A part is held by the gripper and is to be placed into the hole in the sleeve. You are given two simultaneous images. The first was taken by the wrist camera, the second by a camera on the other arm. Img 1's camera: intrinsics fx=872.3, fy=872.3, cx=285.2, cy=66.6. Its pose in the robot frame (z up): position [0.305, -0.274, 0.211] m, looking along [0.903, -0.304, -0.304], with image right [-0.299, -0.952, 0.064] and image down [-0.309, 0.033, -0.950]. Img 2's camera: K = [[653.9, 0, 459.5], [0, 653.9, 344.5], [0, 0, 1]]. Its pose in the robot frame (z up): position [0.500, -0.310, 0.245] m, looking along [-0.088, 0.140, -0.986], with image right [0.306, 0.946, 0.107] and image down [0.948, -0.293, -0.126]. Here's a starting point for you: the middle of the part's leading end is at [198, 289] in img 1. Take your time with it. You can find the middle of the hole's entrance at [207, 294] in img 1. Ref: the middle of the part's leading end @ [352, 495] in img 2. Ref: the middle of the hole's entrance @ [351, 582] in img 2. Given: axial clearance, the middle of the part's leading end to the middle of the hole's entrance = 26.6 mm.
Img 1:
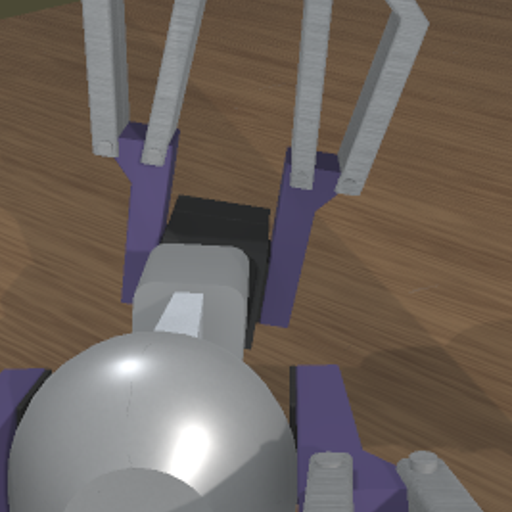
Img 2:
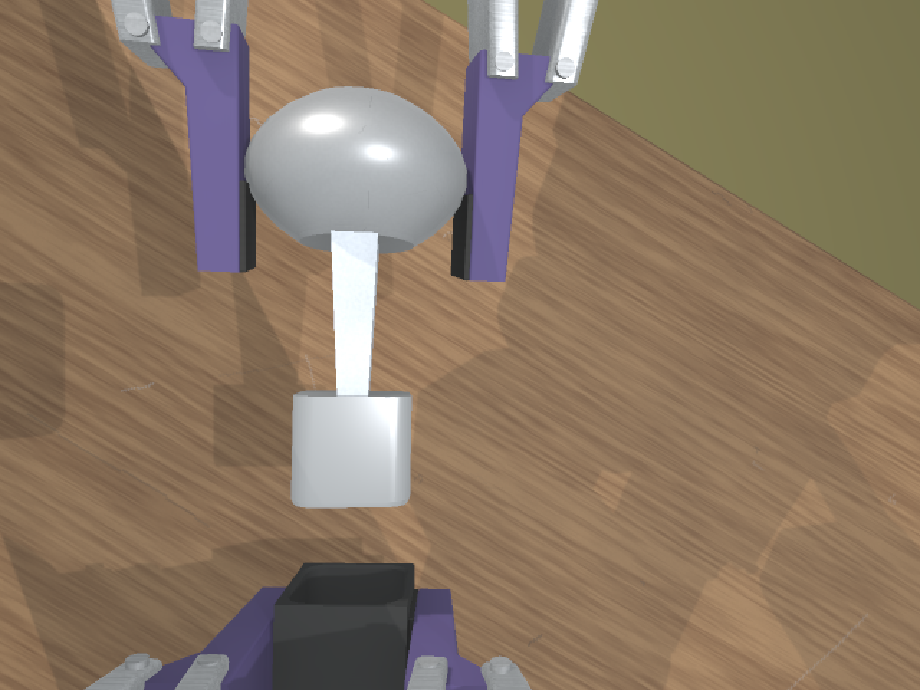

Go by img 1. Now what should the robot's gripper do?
Twist the part 6.3° clockwise, as seen from its rear end. Shift the part 3 mm right and 14 mm away from the camera. Then push it straight in.

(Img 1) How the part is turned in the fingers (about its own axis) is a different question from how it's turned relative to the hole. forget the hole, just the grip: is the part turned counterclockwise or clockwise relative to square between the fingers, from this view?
clockwise
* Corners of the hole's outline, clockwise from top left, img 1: [168, 244], [260, 259], [245, 343], [155, 329]
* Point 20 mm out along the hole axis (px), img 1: [201, 325]
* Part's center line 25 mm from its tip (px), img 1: [188, 334]
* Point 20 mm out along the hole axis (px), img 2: [352, 508]
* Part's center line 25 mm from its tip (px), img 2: [354, 395]
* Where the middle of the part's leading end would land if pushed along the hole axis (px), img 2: [351, 602]
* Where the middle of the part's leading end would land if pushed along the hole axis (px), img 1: [207, 251]

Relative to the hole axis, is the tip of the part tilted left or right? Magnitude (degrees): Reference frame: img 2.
0.2° left
